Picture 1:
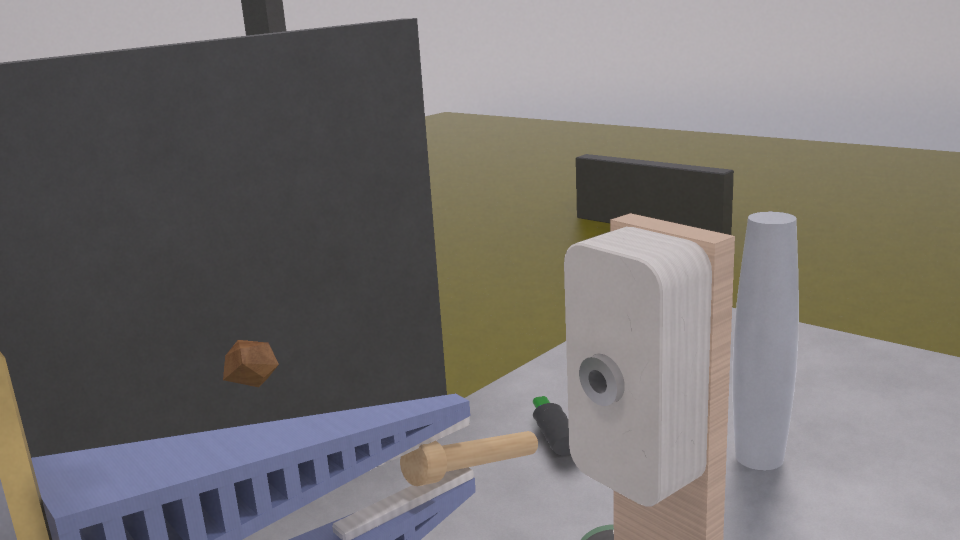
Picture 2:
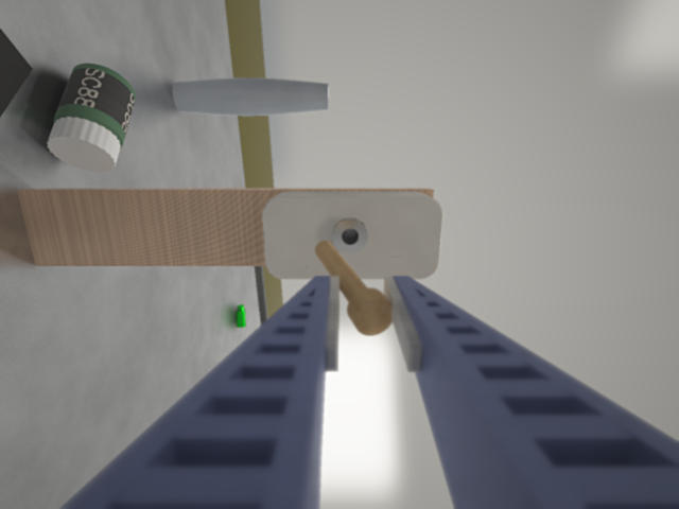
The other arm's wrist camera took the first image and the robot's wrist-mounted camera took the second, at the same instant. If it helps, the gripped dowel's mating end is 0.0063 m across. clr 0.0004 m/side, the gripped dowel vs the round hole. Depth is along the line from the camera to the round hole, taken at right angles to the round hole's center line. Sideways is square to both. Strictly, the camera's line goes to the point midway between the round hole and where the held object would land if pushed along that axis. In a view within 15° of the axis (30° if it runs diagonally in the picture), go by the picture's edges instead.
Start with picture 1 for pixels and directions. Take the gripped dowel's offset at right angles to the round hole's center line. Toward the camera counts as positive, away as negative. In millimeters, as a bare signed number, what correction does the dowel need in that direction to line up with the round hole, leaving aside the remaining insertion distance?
7.3
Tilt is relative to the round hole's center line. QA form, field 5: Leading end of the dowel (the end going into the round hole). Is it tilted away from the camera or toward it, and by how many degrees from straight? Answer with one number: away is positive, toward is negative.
17.6°
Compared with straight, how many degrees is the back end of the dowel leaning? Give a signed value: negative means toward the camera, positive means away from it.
-17.6°
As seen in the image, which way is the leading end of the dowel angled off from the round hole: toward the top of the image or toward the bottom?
bottom
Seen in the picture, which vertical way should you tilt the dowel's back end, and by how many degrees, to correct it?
Down, 10.0°
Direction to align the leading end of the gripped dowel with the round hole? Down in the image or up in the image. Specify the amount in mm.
up, 6.9 mm
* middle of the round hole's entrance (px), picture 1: (597, 381)
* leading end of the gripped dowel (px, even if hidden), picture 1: (530, 442)
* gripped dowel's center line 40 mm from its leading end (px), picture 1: (427, 461)
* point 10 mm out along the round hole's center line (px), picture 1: (572, 393)
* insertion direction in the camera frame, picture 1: [0.78, -0.25, 0.58]
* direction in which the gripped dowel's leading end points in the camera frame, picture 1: [0.66, 0.04, 0.75]
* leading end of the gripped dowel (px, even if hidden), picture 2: (323, 248)
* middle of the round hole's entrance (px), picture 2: (350, 236)
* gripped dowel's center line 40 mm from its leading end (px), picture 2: (368, 309)
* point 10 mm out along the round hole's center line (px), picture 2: (350, 242)
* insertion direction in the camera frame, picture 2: [0.00, -0.28, 0.96]
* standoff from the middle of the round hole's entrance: 24.7 mm
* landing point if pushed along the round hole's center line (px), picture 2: (325, 232)
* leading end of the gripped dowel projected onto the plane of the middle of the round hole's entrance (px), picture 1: (593, 411)
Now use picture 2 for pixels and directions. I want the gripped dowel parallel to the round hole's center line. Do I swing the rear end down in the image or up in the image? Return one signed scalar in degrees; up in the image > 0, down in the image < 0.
7.7
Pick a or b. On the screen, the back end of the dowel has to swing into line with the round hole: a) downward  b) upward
b
